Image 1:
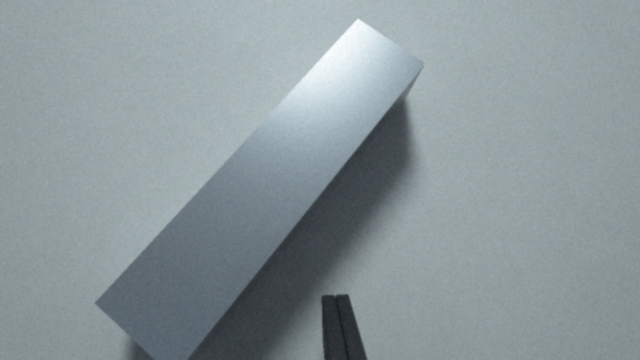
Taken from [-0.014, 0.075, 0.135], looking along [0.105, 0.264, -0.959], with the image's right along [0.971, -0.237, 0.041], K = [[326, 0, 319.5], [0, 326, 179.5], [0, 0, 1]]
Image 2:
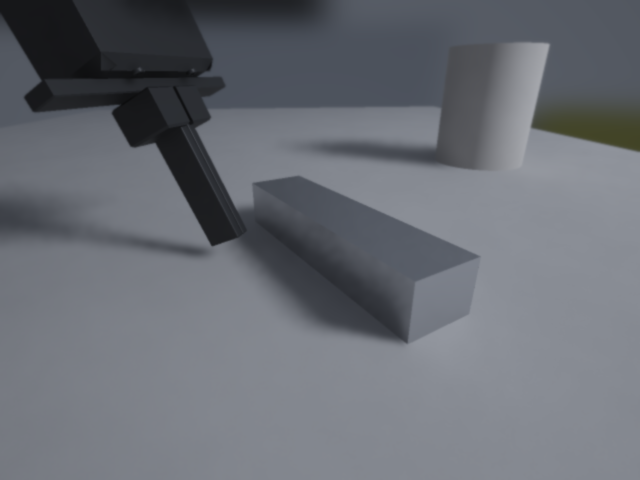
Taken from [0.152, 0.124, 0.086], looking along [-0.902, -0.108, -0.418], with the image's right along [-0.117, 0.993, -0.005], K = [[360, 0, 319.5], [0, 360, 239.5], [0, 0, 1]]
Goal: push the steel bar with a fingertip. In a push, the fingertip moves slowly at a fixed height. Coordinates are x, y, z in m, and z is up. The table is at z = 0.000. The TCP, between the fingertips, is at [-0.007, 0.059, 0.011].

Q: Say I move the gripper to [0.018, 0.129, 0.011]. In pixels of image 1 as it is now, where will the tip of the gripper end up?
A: [353, 126]

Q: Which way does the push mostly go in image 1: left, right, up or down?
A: up

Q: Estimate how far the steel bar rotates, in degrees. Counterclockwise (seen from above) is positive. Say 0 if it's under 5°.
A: 12

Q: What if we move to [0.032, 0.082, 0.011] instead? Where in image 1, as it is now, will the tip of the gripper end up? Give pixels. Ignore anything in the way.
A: [420, 229]
